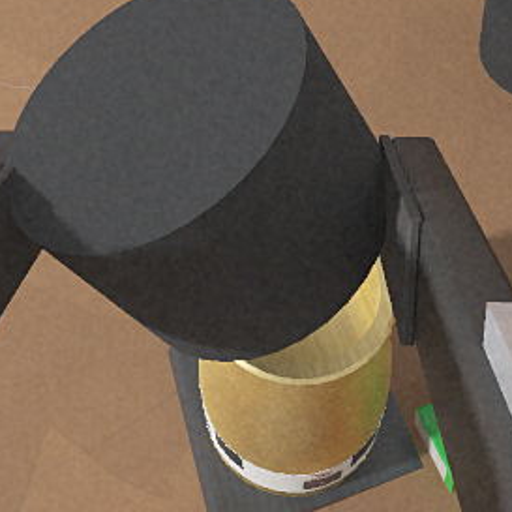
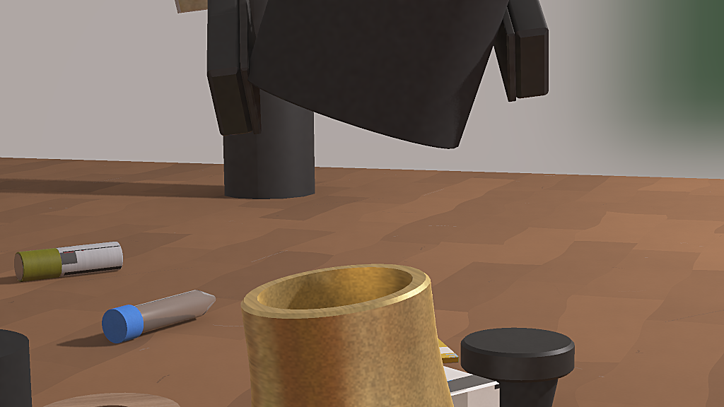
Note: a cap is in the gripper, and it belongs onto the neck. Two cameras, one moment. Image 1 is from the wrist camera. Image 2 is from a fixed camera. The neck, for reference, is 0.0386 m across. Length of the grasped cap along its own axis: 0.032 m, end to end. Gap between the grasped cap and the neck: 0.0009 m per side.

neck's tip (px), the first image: (298, 283)
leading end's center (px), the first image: (255, 218)
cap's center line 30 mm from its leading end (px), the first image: (154, 105)
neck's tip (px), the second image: (334, 287)
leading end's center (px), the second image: (351, 111)
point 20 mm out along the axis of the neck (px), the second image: (322, 190)
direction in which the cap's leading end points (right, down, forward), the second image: [-0.31, 0.93, 0.17]
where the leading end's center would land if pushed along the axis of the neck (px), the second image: (372, 274)
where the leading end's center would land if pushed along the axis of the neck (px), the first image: (257, 314)

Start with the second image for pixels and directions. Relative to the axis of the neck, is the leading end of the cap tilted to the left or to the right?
left

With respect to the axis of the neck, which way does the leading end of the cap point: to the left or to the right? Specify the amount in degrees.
left, 25.4°

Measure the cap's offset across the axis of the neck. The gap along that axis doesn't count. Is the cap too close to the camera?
No.

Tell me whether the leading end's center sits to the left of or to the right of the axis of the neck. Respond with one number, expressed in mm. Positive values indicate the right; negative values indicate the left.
8.0

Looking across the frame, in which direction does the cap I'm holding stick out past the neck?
To the right.

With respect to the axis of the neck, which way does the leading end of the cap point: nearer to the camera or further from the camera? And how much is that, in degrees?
further, 1.4°

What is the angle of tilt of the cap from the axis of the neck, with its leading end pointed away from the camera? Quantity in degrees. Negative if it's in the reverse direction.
1.4

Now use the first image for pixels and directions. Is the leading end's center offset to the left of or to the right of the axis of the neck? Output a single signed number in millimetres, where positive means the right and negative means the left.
-7.8
